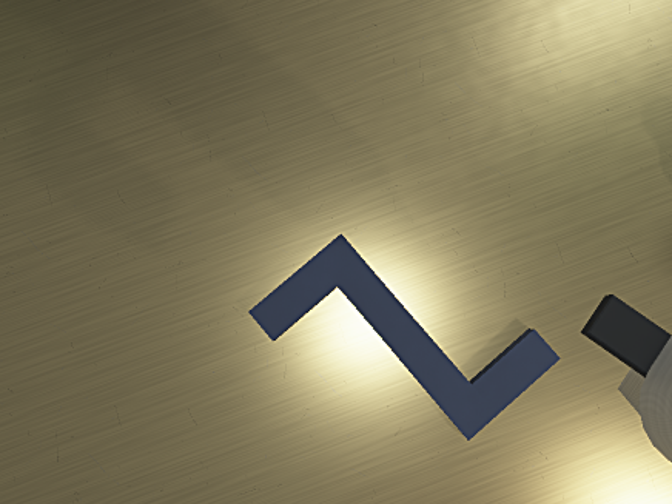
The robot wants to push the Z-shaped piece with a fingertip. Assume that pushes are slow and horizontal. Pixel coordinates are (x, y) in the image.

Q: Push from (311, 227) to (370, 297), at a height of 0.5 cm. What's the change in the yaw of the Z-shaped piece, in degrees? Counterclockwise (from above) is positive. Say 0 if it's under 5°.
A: 0
